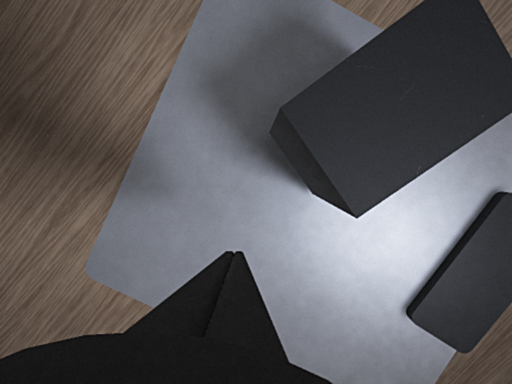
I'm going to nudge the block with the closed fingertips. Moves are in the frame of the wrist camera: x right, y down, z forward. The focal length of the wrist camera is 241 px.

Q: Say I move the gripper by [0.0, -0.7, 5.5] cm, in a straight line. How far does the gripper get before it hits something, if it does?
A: All the way

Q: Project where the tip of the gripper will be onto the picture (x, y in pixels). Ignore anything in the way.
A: [240, 231]

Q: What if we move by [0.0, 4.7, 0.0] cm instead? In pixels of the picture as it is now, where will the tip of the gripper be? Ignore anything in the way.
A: [234, 348]

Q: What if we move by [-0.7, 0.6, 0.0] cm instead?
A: [220, 272]

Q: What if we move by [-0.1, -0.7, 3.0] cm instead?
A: [236, 237]

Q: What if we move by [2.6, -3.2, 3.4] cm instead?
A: [277, 198]
